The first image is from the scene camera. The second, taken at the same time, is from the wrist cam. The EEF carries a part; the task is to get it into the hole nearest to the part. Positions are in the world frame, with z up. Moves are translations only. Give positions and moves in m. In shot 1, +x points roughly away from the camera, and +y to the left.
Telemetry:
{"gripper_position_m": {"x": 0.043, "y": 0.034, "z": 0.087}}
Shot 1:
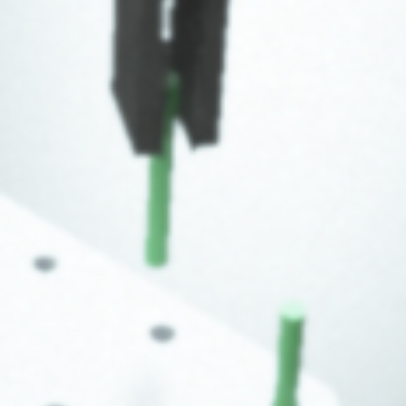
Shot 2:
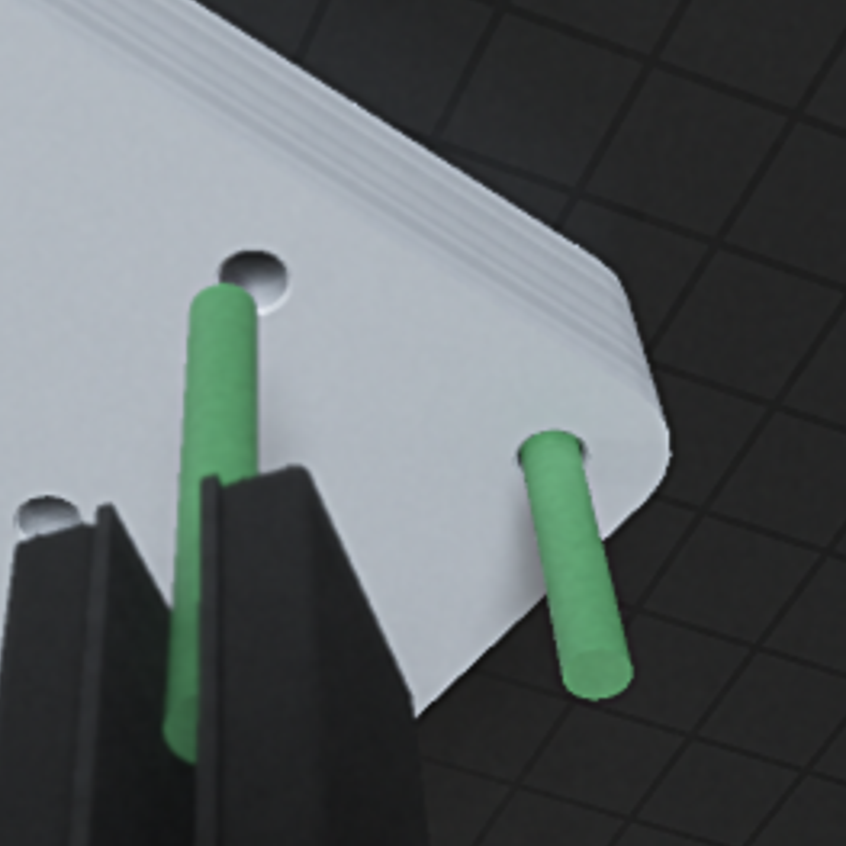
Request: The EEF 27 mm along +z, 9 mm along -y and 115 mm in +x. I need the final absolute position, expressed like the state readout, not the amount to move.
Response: {"x": 0.158, "y": 0.025, "z": 0.114}
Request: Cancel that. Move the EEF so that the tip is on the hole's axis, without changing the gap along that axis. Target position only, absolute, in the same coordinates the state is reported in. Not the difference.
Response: {"x": 0.038, "y": 0.032, "z": 0.087}
